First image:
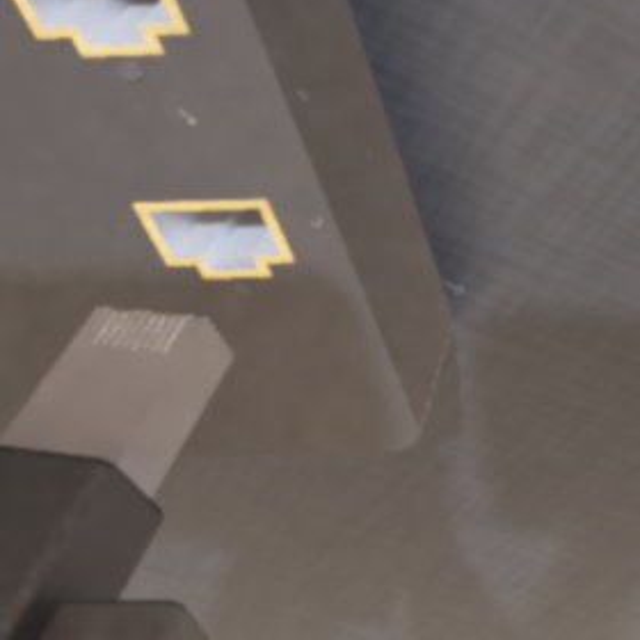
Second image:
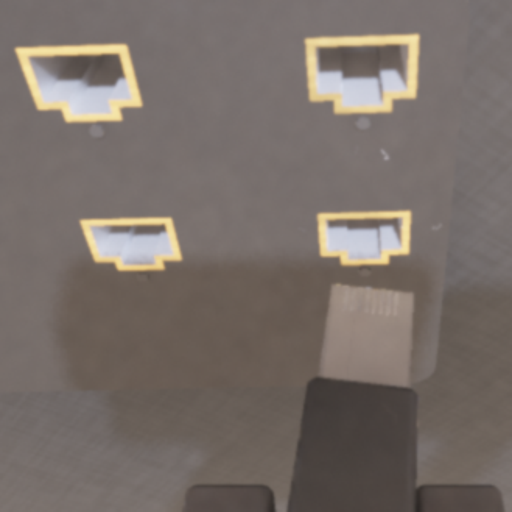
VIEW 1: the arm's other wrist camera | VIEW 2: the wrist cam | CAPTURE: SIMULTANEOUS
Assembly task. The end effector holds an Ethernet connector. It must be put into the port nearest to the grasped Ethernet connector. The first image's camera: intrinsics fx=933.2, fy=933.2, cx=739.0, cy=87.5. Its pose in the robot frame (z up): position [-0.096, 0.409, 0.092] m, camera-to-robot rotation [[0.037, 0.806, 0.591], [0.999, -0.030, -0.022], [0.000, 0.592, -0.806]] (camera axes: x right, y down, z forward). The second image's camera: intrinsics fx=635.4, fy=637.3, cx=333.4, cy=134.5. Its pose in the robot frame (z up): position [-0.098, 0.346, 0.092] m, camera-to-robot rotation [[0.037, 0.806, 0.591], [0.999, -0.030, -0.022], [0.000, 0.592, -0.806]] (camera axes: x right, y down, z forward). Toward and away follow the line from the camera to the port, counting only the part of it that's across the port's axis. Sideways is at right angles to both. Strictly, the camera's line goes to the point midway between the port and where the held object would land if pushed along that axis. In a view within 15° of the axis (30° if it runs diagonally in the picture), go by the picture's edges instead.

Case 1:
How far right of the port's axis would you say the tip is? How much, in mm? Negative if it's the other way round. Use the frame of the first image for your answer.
1.0

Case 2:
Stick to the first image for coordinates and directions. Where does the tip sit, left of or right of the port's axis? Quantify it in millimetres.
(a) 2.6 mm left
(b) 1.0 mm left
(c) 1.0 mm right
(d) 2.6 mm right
c

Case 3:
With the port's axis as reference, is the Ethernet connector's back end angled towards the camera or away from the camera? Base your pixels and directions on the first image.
Away

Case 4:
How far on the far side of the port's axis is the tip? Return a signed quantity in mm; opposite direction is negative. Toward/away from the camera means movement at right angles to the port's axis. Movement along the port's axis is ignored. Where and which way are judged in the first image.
0.3

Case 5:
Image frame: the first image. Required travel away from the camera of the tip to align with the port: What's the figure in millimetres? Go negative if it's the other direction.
-0.3

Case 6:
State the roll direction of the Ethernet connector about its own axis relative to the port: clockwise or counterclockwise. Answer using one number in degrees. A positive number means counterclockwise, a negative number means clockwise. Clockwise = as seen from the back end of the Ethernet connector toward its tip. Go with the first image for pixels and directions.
-2

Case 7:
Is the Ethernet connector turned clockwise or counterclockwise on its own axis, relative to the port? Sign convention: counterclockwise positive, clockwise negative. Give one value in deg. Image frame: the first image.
-2

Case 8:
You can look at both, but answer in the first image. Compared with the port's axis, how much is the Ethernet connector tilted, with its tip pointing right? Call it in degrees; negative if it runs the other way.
1
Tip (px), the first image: (168, 330)
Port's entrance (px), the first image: (215, 233)
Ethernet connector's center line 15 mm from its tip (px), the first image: (71, 478)
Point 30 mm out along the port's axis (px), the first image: (53, 490)
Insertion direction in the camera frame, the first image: [0.00, -0.59, 0.81]
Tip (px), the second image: (371, 300)
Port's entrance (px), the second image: (364, 234)
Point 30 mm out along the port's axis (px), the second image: (373, 409)
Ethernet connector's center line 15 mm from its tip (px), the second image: (362, 401)
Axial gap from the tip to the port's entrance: 12.5 mm
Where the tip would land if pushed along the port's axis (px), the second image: (368, 238)
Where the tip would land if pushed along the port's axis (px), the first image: (224, 239)
